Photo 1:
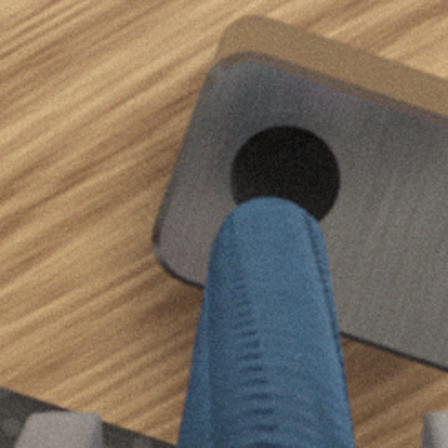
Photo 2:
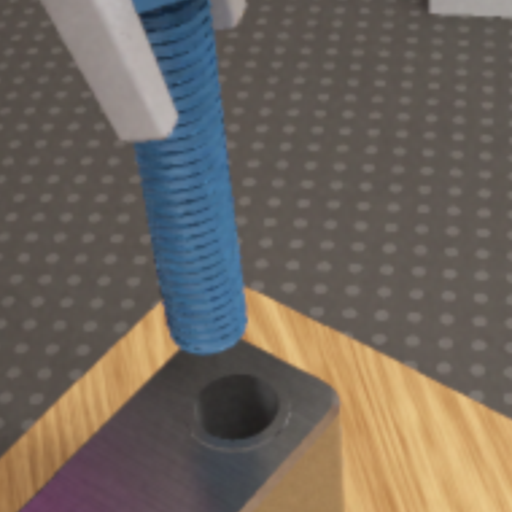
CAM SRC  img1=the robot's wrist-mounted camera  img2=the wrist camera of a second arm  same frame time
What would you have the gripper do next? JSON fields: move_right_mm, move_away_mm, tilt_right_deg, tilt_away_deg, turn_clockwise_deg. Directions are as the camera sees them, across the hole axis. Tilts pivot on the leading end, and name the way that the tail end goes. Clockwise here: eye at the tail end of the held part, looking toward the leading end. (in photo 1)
{"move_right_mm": 2.6, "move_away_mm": -4.8, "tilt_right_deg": 0, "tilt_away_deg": 0, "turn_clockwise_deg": 0}
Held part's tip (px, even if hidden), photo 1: (268, 250)
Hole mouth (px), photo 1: (285, 180)
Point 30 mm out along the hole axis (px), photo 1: (287, 237)
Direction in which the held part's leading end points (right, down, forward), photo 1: [0.00, -0.10, 0.99]
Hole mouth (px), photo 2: (236, 406)
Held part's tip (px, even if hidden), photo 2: (207, 326)
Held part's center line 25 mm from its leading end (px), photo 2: (193, 233)
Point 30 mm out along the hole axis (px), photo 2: (222, 305)
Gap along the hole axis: 20.2 mm
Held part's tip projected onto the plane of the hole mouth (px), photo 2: (218, 392)
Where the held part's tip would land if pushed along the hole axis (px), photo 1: (268, 210)
